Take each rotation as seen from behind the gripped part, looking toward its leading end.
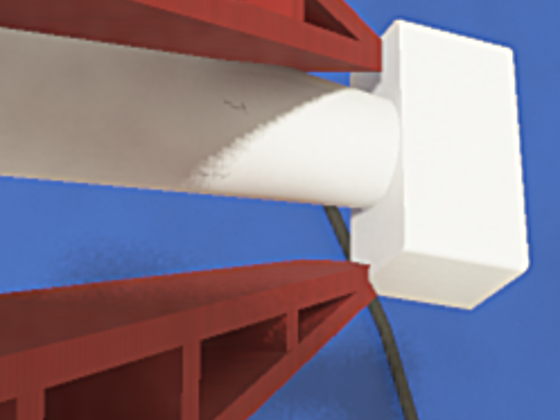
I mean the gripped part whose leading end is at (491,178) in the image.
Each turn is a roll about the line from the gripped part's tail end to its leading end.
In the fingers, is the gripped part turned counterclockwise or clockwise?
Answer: counterclockwise
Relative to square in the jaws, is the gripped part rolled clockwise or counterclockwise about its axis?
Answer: counterclockwise
